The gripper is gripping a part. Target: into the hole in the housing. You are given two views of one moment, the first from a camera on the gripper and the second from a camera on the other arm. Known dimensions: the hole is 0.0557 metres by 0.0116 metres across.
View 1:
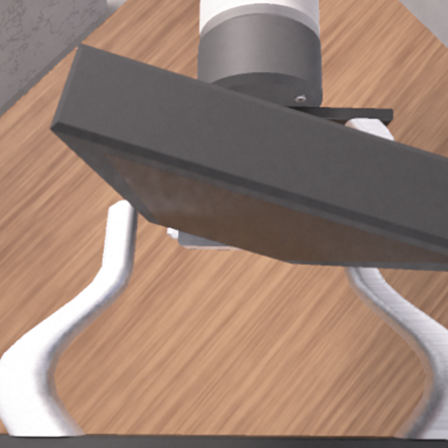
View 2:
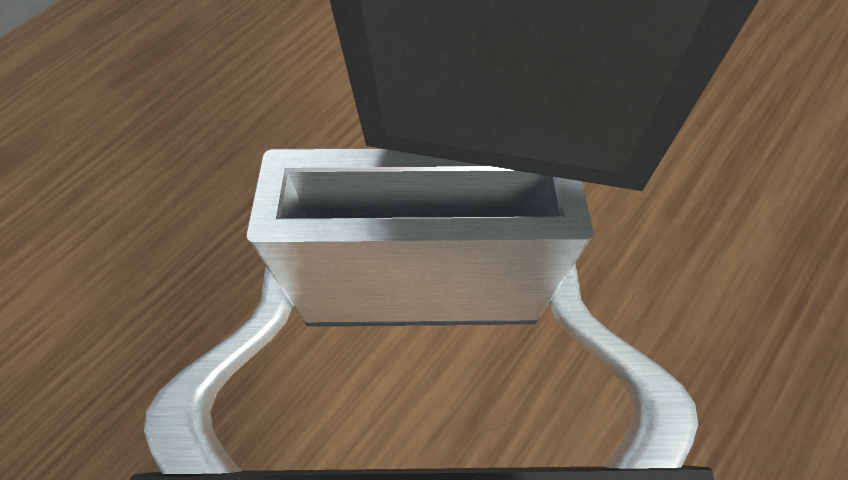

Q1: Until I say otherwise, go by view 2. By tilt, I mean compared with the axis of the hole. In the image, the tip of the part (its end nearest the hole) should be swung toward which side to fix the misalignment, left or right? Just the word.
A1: left
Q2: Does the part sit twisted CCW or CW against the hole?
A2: It sits twisted 15° CW.
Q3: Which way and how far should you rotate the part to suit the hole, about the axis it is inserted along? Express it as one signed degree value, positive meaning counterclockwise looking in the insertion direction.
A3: +15°
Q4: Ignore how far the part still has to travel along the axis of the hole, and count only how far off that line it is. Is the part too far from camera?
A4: Yes
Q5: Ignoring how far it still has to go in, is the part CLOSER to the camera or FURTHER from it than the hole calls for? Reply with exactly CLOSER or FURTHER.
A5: FURTHER
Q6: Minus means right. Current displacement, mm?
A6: -15.2 mm
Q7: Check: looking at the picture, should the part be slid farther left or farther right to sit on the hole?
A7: Farther left
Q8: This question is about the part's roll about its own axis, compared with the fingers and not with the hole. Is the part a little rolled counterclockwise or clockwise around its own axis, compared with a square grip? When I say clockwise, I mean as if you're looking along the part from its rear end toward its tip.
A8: Clockwise
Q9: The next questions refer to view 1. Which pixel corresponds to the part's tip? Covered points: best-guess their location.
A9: (224, 230)
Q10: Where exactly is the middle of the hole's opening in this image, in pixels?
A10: (267, 216)
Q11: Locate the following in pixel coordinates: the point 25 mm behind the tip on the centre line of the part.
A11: (230, 225)
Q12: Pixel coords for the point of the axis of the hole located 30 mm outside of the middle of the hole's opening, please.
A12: (277, 207)
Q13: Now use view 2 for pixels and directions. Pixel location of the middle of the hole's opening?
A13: (420, 191)
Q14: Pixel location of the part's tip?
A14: (500, 151)
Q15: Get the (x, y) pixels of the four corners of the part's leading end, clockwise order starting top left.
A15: (383, 118), (637, 157), (636, 189), (371, 146)
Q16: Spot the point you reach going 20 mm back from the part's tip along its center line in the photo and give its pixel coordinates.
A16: (511, 69)
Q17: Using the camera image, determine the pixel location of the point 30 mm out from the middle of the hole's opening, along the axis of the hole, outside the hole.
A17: (419, 71)
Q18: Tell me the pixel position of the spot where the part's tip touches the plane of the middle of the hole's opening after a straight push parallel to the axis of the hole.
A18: (497, 168)
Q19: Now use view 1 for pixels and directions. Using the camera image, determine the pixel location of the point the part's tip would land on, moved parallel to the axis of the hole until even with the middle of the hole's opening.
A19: (224, 231)
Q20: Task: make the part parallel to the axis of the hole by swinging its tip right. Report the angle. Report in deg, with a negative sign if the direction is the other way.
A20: 3
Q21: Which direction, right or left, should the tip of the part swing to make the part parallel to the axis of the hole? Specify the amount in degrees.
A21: 3° right
